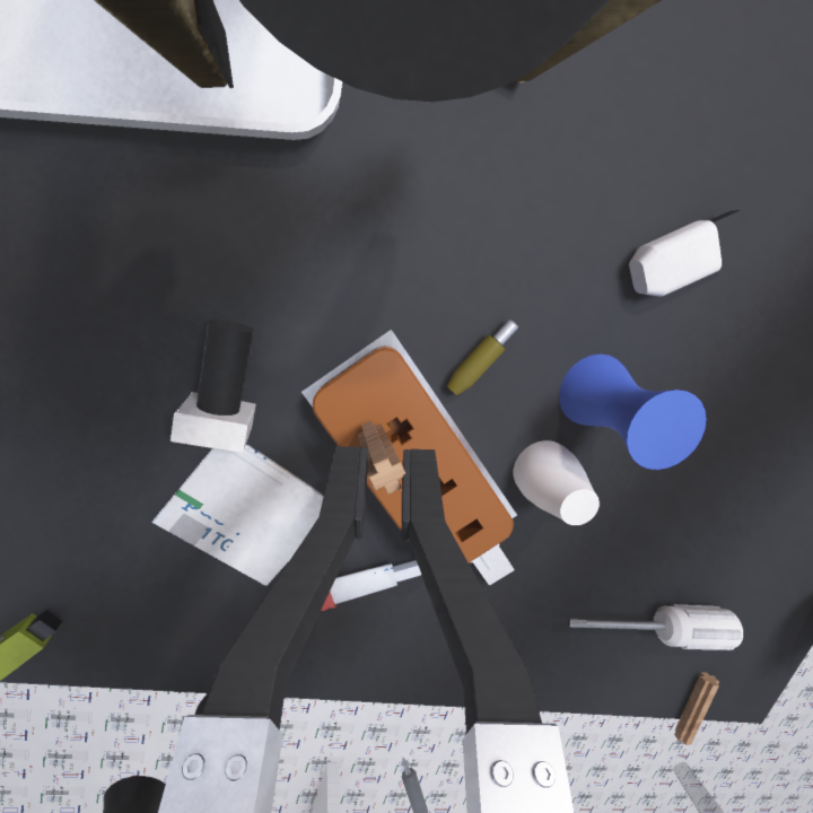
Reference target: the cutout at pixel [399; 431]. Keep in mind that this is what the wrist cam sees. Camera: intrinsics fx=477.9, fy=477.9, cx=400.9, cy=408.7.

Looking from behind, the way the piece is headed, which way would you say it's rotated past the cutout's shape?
Clockwise.
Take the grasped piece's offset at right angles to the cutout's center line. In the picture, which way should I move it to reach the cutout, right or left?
right
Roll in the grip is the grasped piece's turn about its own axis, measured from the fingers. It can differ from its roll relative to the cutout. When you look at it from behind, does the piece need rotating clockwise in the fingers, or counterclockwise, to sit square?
clockwise
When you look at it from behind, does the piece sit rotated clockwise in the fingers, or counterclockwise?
counterclockwise
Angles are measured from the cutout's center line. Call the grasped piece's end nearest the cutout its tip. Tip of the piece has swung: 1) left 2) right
1
